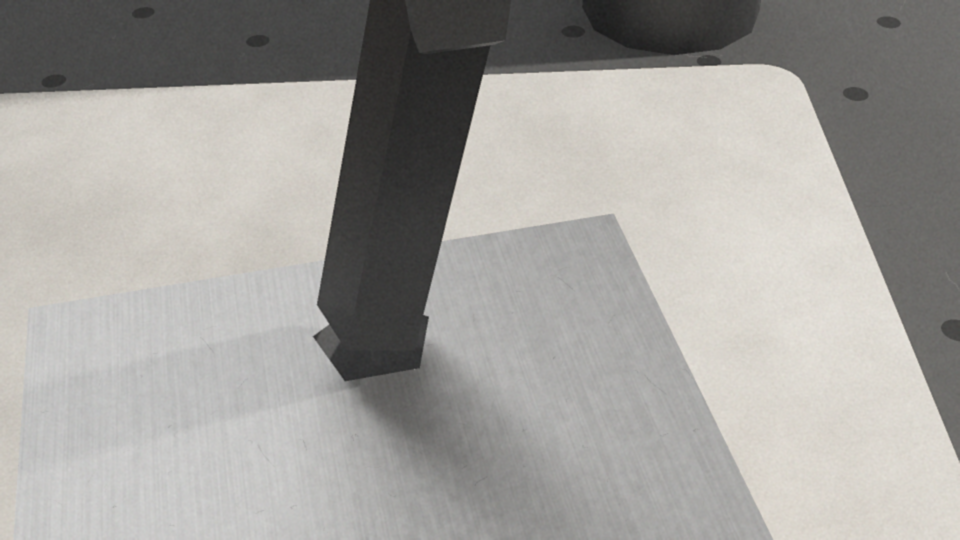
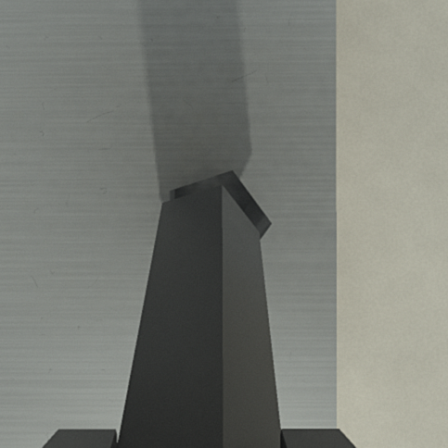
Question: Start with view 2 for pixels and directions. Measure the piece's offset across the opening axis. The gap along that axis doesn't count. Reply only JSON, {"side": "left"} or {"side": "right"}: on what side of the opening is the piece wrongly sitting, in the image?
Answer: {"side": "left"}

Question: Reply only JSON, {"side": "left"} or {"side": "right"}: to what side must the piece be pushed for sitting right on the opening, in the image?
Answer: {"side": "right"}

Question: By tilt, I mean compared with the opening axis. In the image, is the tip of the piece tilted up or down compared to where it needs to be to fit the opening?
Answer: up

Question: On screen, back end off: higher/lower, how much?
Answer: Lower, 13°

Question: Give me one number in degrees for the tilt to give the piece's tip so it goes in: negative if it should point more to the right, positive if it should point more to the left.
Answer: +2°

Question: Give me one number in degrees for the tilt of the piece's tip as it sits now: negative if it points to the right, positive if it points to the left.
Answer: -2°
